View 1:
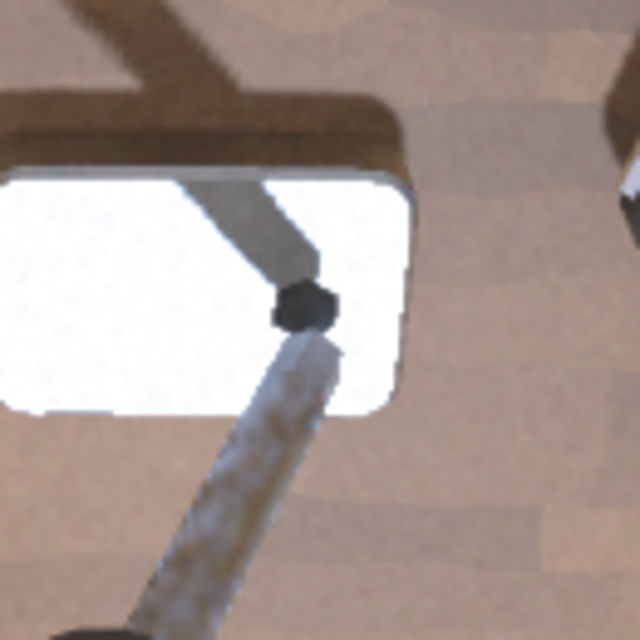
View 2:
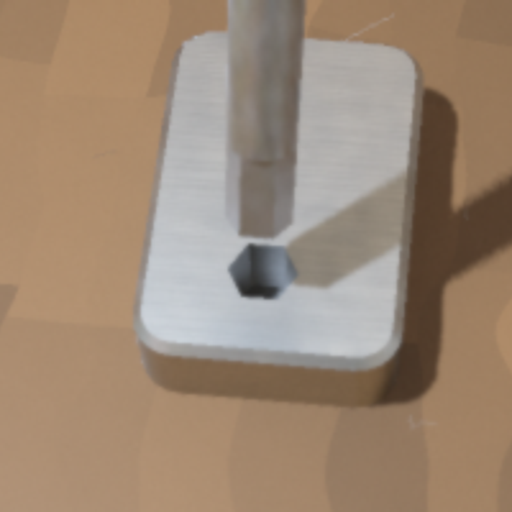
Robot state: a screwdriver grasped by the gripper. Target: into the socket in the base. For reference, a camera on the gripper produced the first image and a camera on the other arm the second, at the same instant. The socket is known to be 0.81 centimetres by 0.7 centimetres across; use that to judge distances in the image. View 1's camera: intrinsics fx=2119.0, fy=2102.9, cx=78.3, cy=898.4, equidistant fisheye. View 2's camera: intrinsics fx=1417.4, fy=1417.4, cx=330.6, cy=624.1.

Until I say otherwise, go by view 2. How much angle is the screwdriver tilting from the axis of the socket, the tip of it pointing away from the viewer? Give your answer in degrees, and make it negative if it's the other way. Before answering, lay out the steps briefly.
Tip at (258, 222)
20 mm back along its center line: (265, 47)
If it were straight, that would be at (248, 94)
The difference has a component of 54.6 px away from the viewer
At about 8.77 px/mm, that's 54.6 / 8.77 = 6.2 mm
Its back end leans asin(6.2 / 20) = 18° that way, so its tip points toward the viewer
Final answer: -18
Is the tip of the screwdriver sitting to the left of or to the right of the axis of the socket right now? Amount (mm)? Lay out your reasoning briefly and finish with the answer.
Tip at (258, 222), socket at (262, 271)
Gap along the axis ≈ 9.2 mm
Pushed straight in, it lands at (262, 271)
Its miss has a component of 0.2 px to the left
Scale that way ≈ 8.95 px/mm
Offset = 0.2 / 8.95 = 0.0 mm
Final answer: 0.0 mm
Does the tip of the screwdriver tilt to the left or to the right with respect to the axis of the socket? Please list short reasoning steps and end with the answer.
Tip at (258, 222)
20 mm back along its center line: (265, 47)
If it were straight, that would be at (248, 94)
The difference has a component of 20.6 px to the right
At about 10.7 px/mm, that's 20.6 / 10.7 = 1.9 mm
Its back end leans asin(1.9 / 20) = 5° that way, so its tip points to the left
Final answer: left
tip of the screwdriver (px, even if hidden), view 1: (313, 356)
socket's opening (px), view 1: (305, 310)
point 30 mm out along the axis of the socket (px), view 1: (333, 475)
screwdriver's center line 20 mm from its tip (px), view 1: (262, 455)
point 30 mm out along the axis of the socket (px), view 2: (248, 88)
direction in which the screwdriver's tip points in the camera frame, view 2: [-0.07, 0.61, 0.79]
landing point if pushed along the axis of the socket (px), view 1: (305, 310)
